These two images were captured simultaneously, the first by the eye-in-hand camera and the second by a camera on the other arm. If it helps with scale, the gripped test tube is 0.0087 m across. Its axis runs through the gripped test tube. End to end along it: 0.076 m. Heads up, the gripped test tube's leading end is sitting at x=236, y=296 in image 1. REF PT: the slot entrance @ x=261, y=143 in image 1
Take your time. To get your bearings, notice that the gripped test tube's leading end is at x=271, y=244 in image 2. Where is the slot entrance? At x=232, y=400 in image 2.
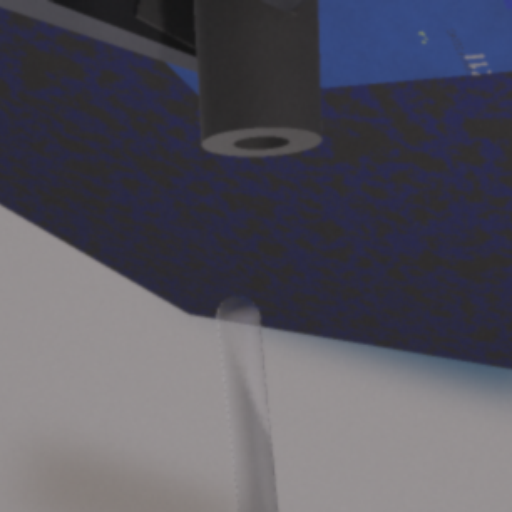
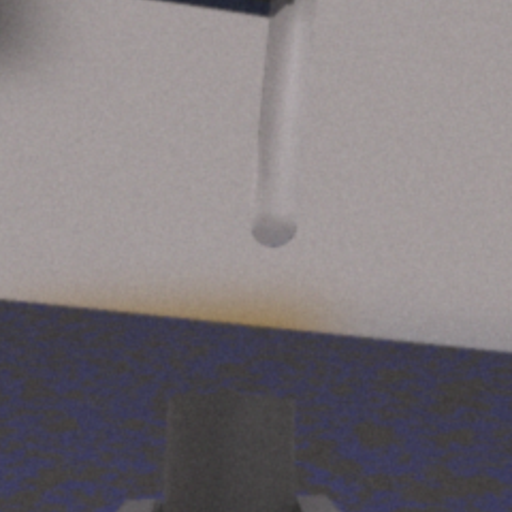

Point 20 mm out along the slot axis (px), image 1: x=265, y=252
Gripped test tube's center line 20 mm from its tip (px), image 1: x=246, y=392
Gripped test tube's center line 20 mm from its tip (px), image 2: x=280, y=144
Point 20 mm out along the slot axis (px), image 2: x=235, y=292
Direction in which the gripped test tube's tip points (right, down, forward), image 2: [-0.10, 0.97, -0.24]
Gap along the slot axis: 28 mm
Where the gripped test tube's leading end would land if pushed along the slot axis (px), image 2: x=267, y=399
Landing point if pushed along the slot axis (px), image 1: x=229, y=149

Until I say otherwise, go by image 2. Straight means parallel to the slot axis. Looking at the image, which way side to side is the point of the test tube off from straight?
Left

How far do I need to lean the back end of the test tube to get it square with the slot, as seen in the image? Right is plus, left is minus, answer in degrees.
-4°

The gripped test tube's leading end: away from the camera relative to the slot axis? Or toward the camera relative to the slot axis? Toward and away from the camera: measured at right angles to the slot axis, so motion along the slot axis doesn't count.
Toward

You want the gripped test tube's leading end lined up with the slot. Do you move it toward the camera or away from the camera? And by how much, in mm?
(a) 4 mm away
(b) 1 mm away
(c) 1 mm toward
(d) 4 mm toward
a

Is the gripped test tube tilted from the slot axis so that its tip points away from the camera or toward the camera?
Toward

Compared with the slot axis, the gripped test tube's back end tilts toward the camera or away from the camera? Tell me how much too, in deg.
6° away
